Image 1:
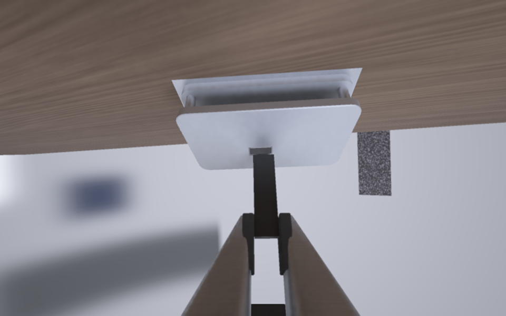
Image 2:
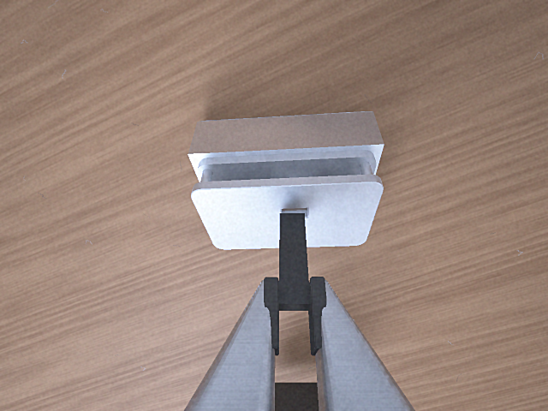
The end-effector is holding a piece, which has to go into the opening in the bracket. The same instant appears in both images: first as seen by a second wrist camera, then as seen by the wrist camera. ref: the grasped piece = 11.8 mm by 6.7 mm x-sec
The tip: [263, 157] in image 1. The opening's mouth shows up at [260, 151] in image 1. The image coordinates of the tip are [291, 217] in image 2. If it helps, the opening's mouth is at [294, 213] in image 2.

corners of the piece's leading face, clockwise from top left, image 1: [252, 154], [274, 154], [273, 159], [253, 160]
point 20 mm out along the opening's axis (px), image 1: [261, 182]
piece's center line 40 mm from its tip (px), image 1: [266, 228]
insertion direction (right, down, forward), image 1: [-0.01, -0.85, 0.52]
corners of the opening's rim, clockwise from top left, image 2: [281, 209], [307, 208], [307, 217], [282, 218]
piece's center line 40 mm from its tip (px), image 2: [293, 296]
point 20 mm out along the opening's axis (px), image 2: [296, 249]
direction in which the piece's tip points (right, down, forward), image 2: [0.02, -0.76, 0.65]
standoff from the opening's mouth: 3.4 mm
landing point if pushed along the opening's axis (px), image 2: [291, 211]
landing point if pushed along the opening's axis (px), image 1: [263, 152]

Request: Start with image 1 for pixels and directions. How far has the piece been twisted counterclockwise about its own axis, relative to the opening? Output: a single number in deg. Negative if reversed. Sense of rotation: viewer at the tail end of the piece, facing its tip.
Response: -3.2

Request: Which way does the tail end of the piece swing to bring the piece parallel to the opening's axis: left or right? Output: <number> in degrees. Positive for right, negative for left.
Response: -0.3

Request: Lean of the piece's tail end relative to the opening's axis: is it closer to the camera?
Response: no

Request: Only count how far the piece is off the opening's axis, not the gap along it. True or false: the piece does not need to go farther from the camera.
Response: True

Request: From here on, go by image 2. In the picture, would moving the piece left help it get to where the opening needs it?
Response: No
